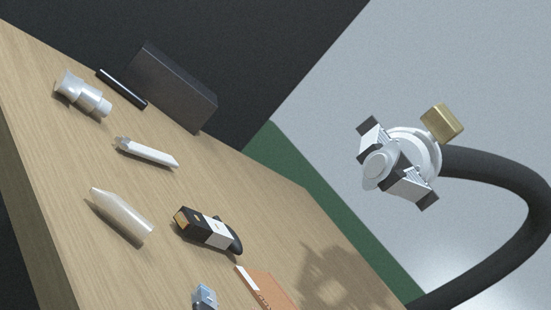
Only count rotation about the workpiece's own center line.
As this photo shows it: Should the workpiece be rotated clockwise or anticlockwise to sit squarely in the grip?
Clockwise

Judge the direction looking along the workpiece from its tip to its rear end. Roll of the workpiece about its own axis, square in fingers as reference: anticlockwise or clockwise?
Anticlockwise

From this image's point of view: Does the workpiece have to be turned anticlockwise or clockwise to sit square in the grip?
Clockwise
